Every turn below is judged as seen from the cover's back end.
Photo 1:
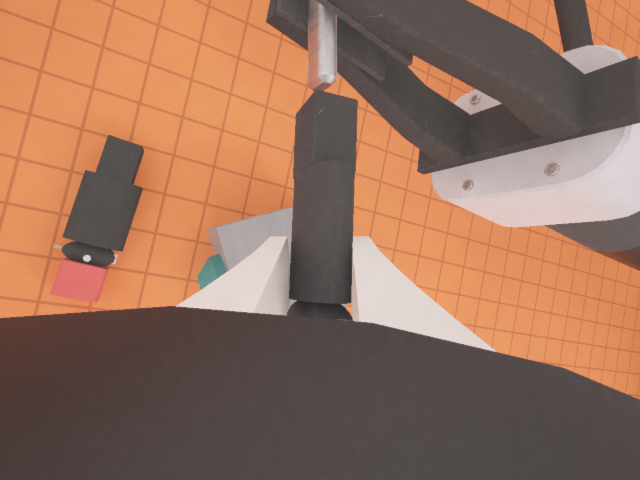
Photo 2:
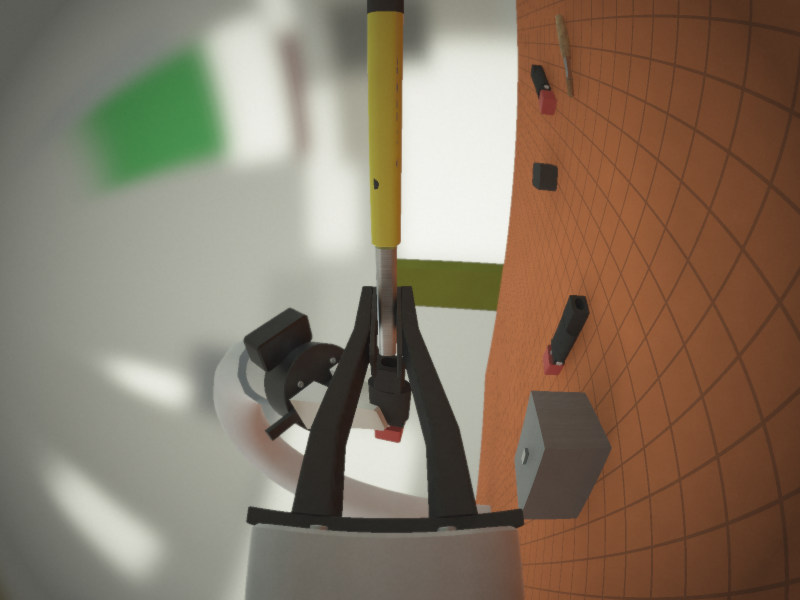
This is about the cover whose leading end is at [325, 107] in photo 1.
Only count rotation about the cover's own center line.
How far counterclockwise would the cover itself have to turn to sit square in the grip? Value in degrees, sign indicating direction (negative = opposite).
26
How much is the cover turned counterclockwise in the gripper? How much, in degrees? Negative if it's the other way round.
-26
